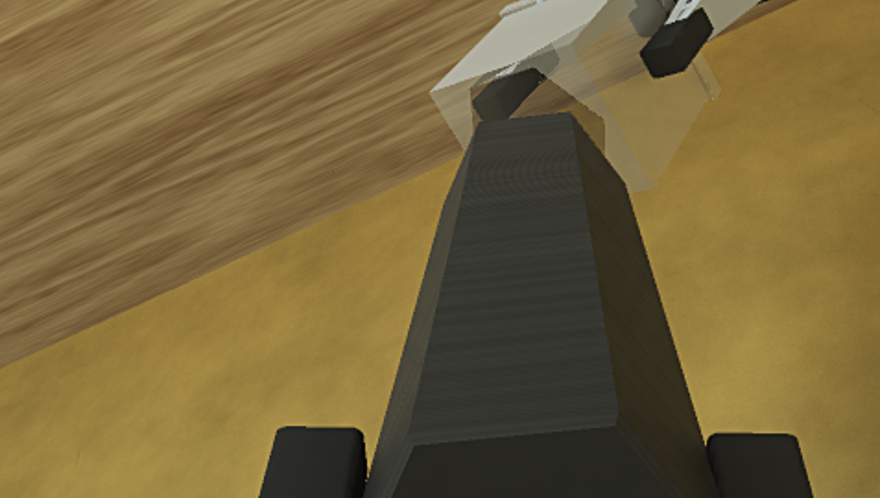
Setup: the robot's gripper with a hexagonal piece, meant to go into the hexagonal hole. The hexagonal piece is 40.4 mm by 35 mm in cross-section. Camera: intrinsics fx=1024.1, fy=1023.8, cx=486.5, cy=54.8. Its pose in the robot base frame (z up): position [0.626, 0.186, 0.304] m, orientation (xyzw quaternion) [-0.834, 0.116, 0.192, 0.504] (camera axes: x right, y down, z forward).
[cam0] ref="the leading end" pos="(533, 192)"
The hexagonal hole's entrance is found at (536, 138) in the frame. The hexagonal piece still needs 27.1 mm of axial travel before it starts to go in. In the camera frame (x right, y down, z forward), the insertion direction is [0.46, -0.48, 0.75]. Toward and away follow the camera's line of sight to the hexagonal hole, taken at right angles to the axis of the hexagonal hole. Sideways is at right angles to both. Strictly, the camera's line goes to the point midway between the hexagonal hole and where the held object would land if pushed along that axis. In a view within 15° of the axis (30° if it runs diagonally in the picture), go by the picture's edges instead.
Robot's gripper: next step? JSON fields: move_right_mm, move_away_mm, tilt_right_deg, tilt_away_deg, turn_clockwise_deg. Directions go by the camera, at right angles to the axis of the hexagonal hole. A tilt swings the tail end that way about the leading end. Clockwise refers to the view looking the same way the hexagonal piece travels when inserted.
{"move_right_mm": -7.1, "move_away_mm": 12.2, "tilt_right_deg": -10, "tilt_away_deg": 32, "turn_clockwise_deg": -20}

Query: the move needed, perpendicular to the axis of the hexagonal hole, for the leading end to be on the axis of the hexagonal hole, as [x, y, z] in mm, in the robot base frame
[-12.6, 6.2, -1.8]

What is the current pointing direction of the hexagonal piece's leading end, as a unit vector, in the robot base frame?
[-0.10, 0.95, -0.30]

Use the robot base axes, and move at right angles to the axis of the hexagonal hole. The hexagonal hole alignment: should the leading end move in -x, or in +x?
-x

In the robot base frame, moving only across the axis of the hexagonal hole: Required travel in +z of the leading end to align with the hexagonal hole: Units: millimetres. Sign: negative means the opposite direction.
-1.8
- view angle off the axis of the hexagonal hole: 44 deg
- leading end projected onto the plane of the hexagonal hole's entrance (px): (582, 127)
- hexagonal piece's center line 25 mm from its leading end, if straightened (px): (481, 263)
